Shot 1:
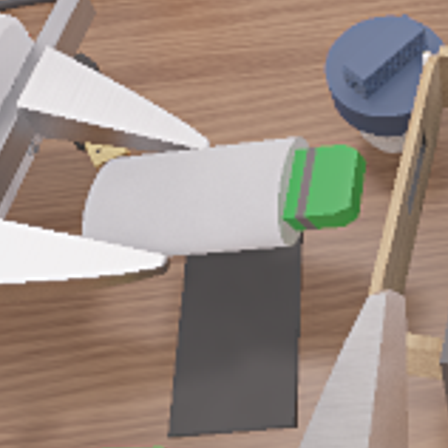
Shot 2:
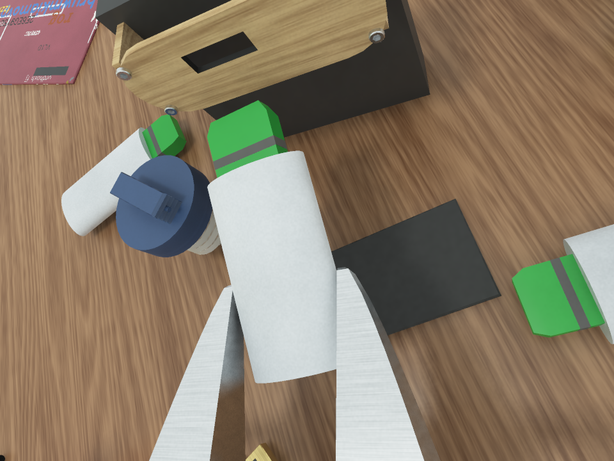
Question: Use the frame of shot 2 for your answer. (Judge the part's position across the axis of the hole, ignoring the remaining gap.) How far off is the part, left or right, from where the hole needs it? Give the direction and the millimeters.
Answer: 6 mm right
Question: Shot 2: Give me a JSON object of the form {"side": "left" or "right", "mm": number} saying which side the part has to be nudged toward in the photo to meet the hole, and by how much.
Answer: {"side": "left", "mm": 6}
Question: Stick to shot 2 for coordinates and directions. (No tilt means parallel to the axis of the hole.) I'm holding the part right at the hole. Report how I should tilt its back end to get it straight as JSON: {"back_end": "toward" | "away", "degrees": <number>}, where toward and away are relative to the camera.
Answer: {"back_end": "toward", "degrees": 9}
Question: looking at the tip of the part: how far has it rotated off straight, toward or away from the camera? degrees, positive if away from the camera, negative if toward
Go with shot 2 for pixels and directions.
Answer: -9°
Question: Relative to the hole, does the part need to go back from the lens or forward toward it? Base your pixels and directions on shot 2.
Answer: Forward toward the lens, 9 mm.
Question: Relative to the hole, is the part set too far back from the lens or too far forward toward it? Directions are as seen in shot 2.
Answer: Too far back from the lens, 9 mm.
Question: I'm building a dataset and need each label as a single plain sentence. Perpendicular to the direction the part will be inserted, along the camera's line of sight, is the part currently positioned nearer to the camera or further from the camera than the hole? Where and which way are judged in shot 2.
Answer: It is positioned further from the camera.
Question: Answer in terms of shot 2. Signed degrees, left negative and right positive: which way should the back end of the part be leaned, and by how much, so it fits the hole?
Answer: -15°
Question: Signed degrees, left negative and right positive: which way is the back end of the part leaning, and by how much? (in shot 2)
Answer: +15°
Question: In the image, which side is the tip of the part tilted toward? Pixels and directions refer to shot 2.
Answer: Left
